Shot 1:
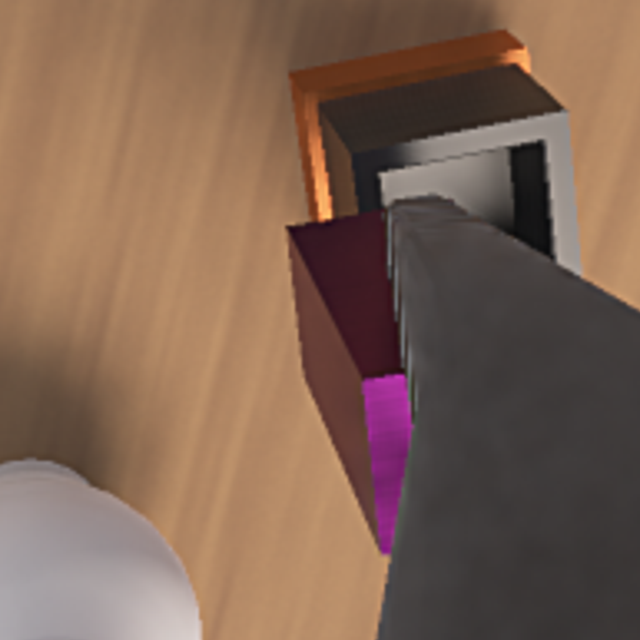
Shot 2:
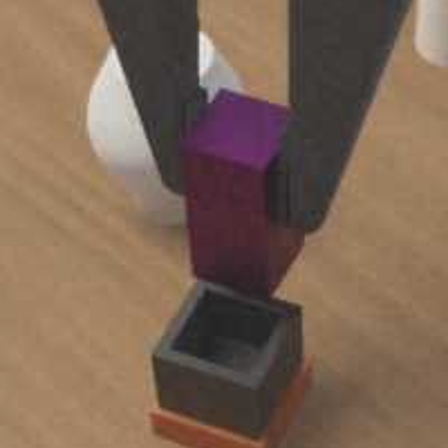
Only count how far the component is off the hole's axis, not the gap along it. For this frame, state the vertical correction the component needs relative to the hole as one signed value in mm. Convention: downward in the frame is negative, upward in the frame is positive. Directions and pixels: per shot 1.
+2.0 mm
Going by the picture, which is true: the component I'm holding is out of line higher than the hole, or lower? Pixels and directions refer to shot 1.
lower
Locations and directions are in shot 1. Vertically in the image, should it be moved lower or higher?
Higher
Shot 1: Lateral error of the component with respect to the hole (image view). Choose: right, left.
Left
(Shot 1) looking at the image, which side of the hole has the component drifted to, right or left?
left
